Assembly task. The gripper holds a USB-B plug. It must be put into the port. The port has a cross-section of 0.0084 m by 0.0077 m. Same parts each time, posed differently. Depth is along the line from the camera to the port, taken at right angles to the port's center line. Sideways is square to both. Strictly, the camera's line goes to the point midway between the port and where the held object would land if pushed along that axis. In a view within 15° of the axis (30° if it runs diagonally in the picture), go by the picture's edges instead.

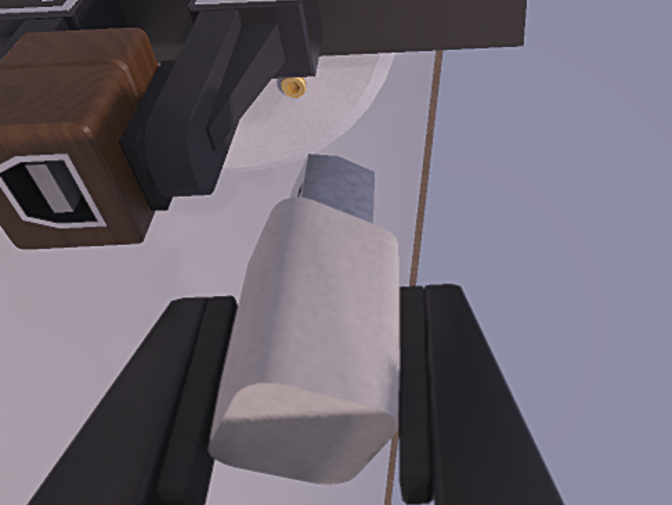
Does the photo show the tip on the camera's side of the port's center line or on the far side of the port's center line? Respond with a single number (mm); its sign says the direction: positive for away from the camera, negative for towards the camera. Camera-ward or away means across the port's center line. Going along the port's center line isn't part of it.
-16
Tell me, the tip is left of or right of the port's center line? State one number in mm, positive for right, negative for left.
27
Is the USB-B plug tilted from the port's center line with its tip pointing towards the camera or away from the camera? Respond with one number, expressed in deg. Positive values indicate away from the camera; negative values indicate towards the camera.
0

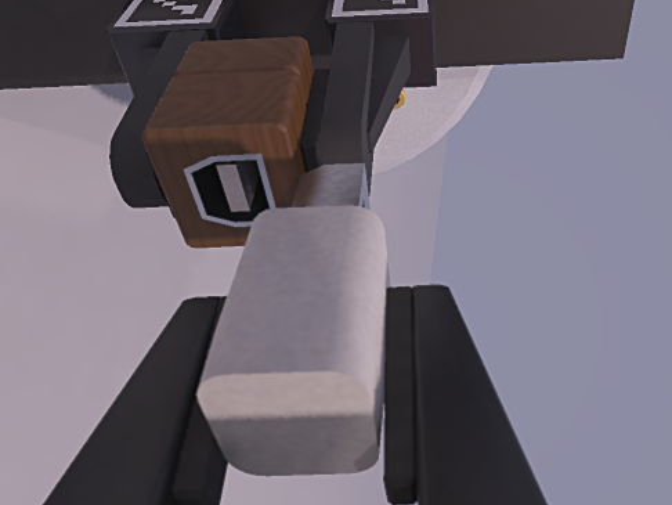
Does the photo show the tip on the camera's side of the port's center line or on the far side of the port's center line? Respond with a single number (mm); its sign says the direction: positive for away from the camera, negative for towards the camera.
-4
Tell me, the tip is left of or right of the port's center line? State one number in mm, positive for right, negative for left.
11
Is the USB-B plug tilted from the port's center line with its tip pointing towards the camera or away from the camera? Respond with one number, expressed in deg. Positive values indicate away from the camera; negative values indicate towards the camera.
2

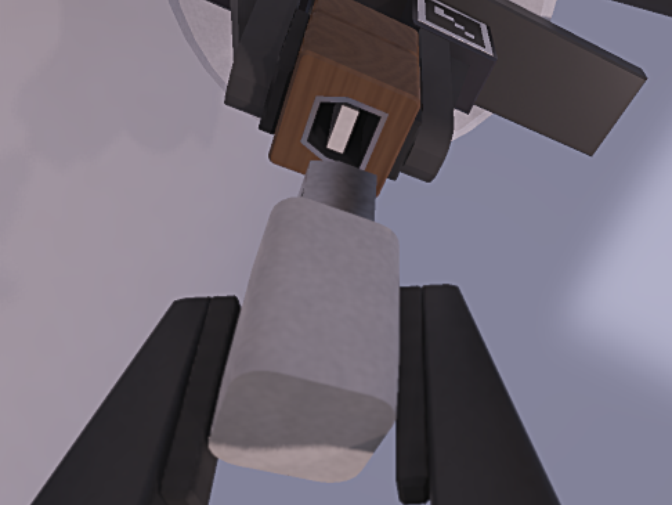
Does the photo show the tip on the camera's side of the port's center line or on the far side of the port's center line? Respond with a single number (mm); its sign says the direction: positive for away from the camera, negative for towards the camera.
0
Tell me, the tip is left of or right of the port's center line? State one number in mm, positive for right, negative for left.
0
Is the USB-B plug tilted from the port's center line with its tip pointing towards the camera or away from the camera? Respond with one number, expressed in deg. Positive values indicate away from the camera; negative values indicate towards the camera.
0

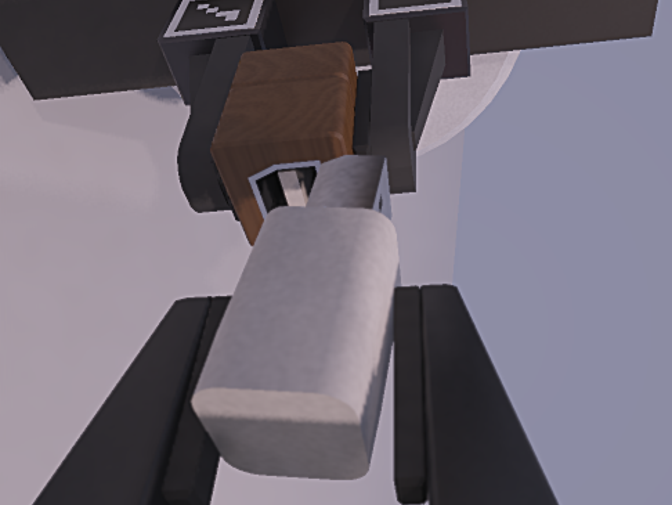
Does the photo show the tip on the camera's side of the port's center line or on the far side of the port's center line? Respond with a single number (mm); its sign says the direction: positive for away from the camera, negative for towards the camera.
-7
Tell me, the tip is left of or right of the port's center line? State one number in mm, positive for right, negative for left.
7

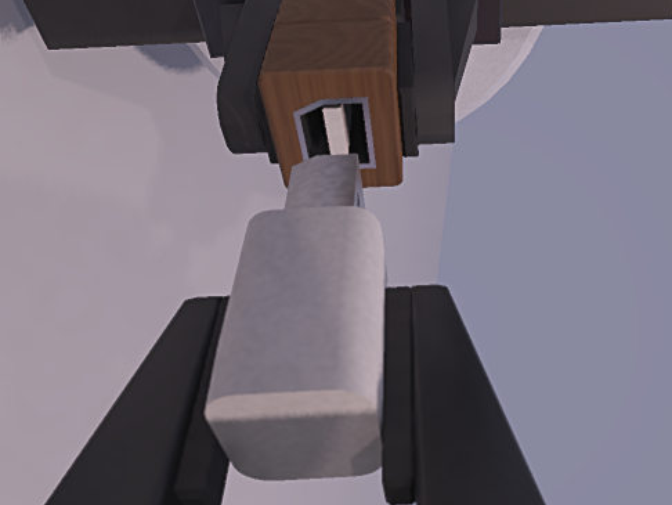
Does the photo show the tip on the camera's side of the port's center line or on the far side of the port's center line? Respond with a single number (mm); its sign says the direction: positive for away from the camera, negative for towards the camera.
0
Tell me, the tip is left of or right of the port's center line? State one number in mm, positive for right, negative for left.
0
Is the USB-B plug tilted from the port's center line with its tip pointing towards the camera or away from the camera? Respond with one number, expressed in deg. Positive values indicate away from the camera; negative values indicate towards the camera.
0

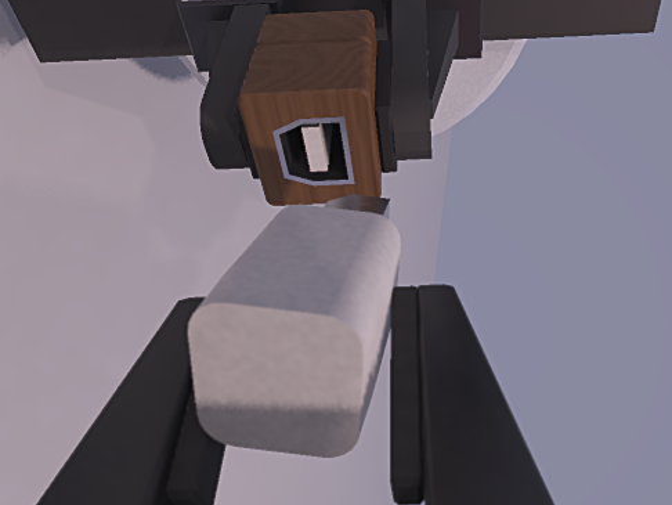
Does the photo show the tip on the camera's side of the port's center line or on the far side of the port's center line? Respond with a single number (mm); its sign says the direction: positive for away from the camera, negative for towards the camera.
2
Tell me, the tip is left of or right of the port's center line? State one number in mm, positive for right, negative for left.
6
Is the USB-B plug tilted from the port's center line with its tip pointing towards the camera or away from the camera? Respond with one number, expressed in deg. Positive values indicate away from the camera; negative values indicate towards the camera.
18

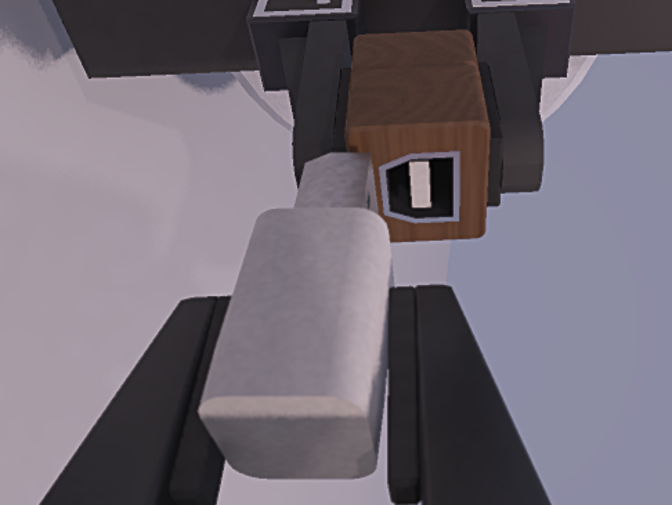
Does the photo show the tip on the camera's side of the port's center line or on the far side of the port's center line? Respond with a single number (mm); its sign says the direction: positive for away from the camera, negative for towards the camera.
-1
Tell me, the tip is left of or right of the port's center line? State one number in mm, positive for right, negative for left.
-9
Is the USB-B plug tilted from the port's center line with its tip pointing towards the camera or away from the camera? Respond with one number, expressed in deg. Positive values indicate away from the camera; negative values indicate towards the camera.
-1

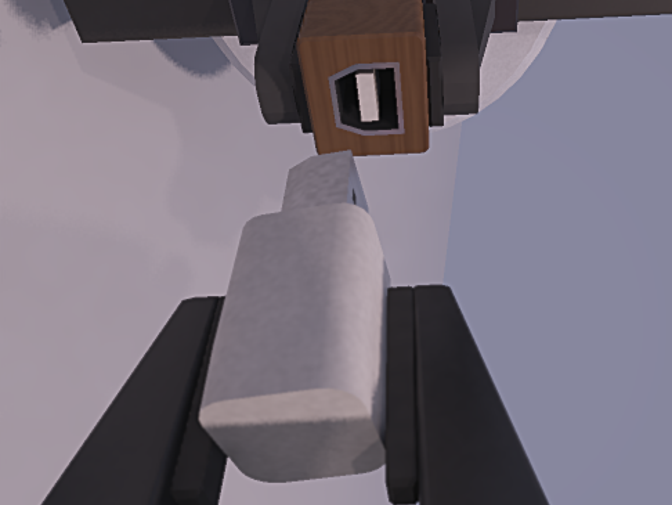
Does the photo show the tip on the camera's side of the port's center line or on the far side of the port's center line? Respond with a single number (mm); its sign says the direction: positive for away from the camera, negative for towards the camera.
2
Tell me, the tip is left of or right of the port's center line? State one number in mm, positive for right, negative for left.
-4
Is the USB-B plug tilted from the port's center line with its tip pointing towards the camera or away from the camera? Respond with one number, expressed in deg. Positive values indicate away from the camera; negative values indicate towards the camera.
-3
